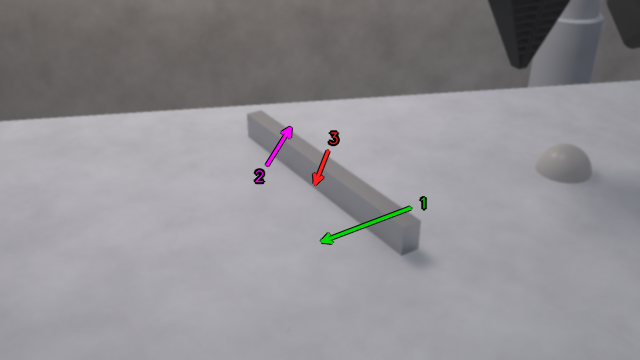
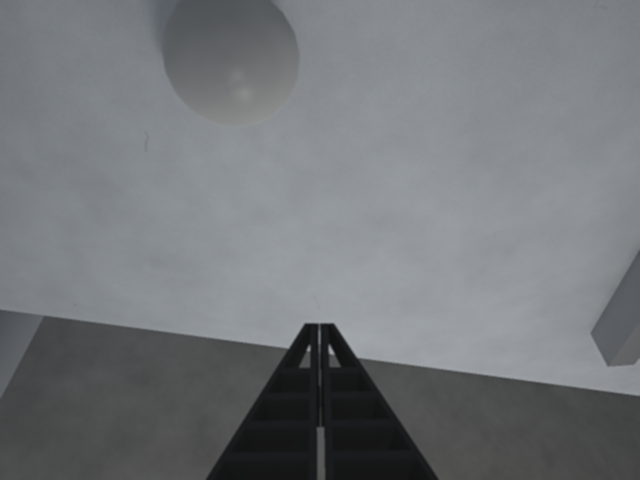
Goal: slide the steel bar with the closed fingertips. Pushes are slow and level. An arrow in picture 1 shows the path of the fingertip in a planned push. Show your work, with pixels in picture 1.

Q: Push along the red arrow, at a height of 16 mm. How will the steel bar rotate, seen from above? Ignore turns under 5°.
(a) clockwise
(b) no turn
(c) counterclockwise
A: Center of mass: (320, 172)
Path: (327, 151) to (315, 183)
The line of the push goes through the center of mass.
That leaves almost no lever to turn it.
Answer: b
